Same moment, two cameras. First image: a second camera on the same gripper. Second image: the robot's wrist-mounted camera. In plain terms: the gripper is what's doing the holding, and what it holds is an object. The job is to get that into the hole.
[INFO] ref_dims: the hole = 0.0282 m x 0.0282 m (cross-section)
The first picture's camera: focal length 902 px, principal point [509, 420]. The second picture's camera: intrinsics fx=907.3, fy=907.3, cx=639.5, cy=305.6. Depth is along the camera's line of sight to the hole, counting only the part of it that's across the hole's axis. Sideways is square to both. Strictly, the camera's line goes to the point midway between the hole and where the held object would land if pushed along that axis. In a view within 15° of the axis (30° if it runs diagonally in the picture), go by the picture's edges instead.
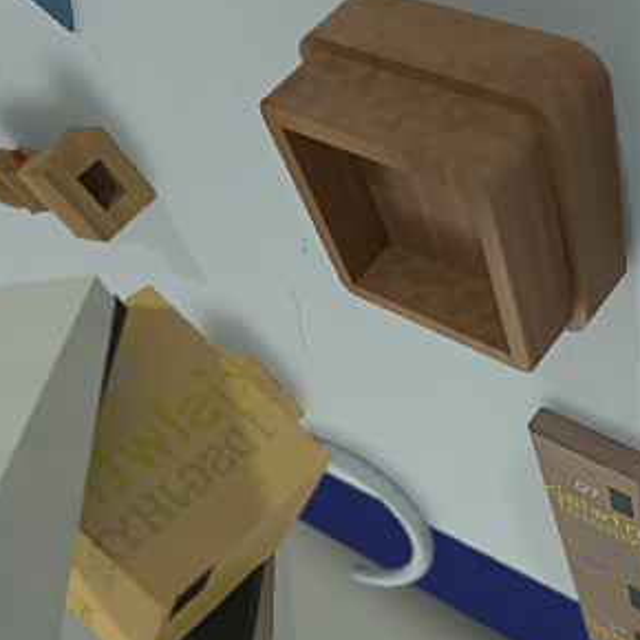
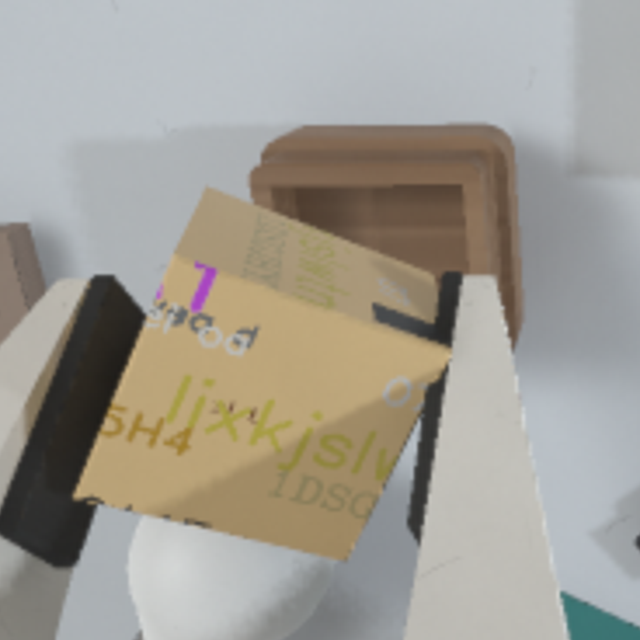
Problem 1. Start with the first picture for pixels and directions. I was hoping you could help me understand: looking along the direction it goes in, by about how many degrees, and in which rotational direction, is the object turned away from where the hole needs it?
29.4° clockwise
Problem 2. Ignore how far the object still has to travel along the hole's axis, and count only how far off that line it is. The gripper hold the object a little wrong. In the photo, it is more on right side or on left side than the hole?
Left side
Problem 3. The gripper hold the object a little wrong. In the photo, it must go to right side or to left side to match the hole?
Right side
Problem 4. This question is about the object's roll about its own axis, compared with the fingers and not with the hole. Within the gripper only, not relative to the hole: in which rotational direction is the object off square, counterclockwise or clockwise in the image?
Clockwise
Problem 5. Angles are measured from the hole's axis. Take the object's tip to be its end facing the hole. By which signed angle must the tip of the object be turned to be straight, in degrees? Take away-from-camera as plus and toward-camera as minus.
-13.9°
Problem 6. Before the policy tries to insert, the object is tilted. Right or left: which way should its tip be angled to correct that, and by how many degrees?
Left, 8.8 degrees
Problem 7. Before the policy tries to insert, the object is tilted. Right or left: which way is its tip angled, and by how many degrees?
Right, 8.8 degrees
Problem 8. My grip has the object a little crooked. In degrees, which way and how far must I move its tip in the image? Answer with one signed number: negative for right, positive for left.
8.8°
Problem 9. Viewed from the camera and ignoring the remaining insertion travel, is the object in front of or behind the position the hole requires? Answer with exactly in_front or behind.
behind
